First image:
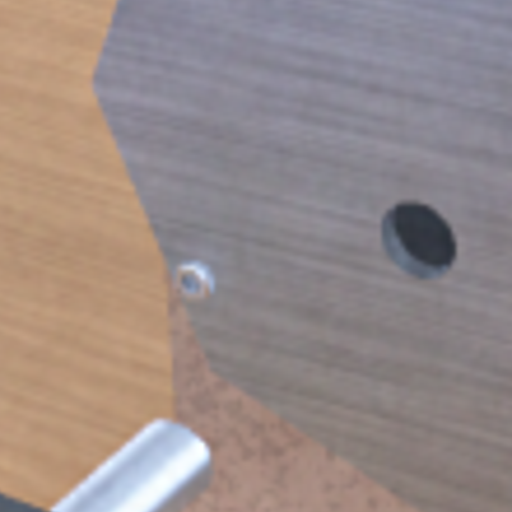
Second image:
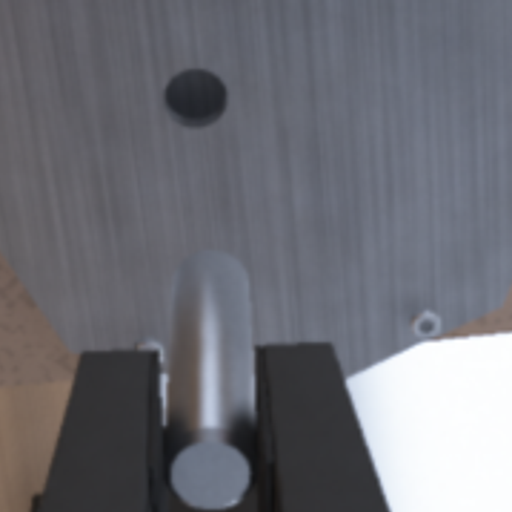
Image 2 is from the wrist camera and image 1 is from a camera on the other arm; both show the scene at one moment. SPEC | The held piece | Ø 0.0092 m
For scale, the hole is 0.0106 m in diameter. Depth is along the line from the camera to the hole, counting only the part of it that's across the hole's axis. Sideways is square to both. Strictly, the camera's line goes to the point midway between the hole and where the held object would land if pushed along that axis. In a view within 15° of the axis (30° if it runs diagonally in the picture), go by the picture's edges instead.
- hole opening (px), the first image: [418, 240]
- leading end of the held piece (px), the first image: [181, 454]
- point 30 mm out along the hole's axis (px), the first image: [300, 349]
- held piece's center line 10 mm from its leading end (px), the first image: [128, 501]
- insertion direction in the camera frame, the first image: [0.46, -0.52, 0.72]
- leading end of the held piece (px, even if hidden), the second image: [210, 280]
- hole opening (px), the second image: [195, 98]
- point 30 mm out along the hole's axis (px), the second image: [198, 180]
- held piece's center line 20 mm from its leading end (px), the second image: [210, 374]
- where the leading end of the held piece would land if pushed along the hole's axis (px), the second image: [202, 100]
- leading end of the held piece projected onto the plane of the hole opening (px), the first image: [421, 233]

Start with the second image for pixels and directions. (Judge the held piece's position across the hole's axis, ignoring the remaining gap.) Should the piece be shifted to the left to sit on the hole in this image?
Yes

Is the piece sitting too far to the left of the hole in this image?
No

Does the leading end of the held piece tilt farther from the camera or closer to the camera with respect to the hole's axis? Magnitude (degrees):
1.8° farther

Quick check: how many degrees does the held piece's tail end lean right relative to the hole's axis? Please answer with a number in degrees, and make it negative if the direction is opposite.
-1.2

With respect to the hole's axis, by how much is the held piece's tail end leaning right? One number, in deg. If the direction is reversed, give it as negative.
-1.2
